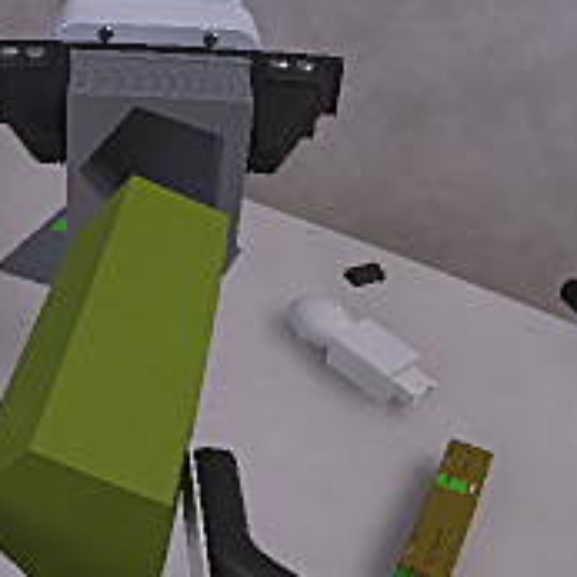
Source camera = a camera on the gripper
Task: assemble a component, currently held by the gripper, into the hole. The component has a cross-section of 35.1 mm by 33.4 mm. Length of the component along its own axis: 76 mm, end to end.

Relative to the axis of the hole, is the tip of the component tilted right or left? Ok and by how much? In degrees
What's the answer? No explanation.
9.4° right

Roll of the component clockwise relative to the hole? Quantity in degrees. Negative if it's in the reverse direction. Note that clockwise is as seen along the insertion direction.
0.0

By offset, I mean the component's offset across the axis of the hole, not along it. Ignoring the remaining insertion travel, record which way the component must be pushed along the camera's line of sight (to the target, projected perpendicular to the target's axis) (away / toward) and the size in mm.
Away, 8 mm

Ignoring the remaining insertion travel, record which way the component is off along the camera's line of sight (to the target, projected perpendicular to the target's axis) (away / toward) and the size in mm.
Toward, 8 mm

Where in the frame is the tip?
(155, 247)

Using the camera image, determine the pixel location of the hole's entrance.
(156, 174)

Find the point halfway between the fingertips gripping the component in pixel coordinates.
(76, 466)

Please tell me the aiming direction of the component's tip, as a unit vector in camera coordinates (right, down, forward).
[0.25, -0.57, 0.78]

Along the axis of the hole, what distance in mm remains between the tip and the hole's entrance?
44 mm

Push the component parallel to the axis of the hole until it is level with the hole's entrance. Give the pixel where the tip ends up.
(156, 149)

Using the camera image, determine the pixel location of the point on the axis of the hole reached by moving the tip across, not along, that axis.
(156, 275)
